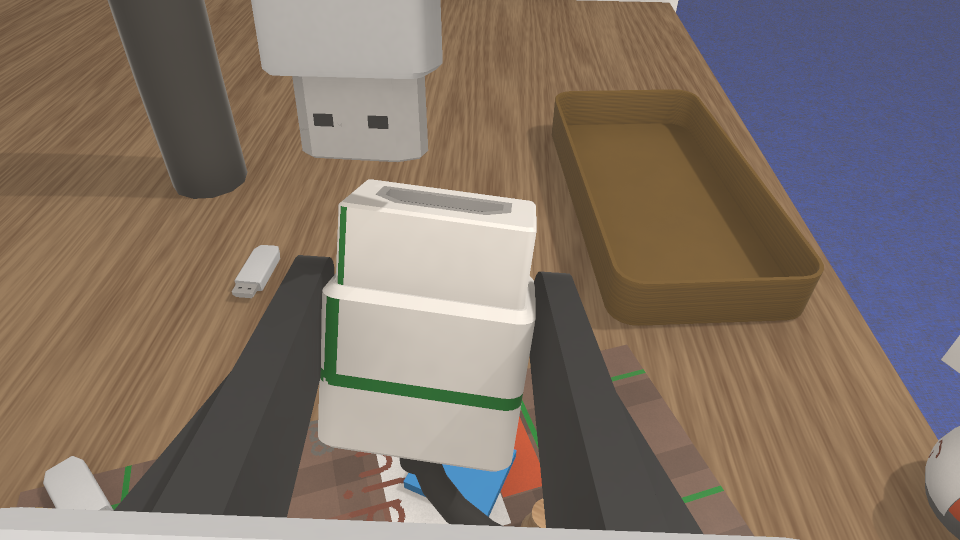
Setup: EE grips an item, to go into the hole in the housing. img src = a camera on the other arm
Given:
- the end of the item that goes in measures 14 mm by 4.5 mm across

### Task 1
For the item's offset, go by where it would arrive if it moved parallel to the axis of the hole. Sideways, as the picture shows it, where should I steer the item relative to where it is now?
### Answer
Further right
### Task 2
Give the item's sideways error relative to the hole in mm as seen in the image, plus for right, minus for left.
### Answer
-10 mm
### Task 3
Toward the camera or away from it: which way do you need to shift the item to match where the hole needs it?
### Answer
Away
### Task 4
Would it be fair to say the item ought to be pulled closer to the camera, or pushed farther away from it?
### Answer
pushed
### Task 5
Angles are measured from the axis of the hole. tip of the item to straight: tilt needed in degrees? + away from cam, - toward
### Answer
-5°
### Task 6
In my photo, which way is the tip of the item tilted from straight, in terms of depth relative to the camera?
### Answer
Away from the camera
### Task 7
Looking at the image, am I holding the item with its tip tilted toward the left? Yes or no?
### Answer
No
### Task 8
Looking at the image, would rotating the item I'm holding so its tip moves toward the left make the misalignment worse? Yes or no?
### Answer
No
